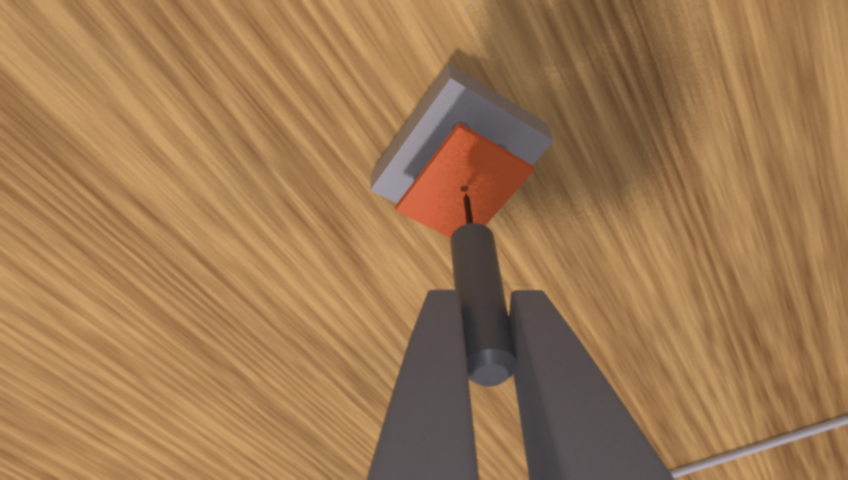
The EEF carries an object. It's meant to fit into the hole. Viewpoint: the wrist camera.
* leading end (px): (465, 193)
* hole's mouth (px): (464, 188)
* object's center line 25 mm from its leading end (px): (474, 255)
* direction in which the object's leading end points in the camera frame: [-0.03, -0.63, 0.77]
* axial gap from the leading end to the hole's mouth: 2.3 mm
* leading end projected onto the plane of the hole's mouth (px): (465, 188)
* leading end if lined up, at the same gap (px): (465, 193)
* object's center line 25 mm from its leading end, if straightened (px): (474, 255)
